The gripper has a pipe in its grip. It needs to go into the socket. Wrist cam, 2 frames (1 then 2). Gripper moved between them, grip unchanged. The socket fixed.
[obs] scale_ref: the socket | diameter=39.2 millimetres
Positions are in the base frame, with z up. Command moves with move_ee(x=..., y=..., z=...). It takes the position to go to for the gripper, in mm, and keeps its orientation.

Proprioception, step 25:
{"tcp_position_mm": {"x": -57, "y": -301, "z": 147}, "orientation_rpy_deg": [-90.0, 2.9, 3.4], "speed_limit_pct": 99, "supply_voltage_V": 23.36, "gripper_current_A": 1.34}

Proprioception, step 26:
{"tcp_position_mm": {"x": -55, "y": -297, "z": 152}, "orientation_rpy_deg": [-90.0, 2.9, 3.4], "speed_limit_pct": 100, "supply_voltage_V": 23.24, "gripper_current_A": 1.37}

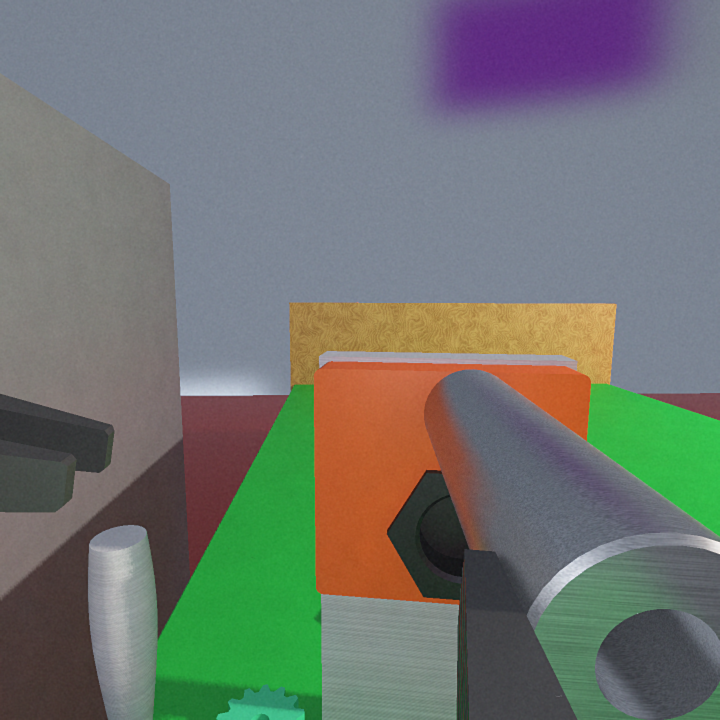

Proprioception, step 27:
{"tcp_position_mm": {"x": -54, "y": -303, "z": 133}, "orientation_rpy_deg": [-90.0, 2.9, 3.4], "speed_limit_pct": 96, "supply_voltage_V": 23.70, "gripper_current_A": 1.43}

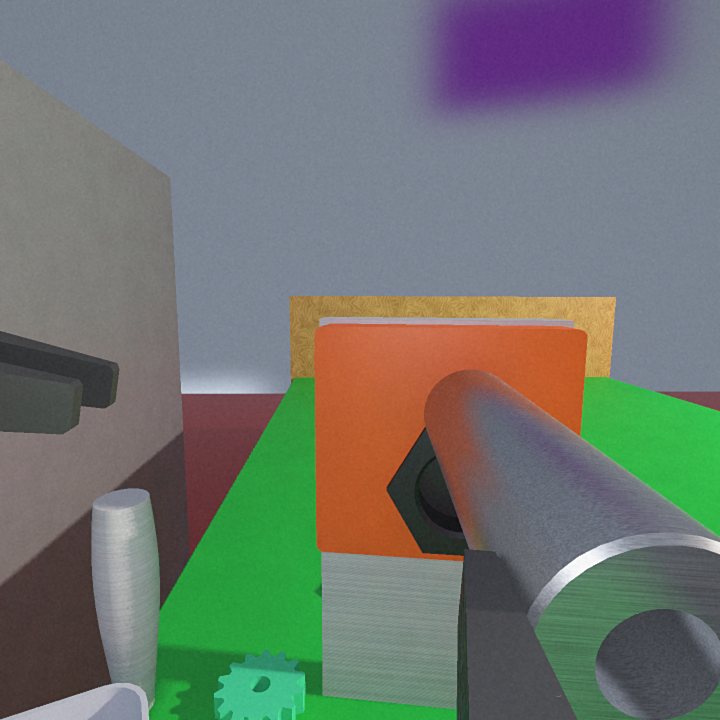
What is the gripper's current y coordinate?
-303
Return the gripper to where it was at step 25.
move_ee(x=-57, y=-301, z=147)
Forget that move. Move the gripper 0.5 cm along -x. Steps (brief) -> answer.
Now at {"x": -54, "y": -303, "z": 133}
Move by {"x": -5, "y": 0, "z": 0}
x: -54 - 5 = -59
y: -303 + 0 = -303
z: 133 + 0 = 133
So: move_ee(x=-59, y=-303, z=133)
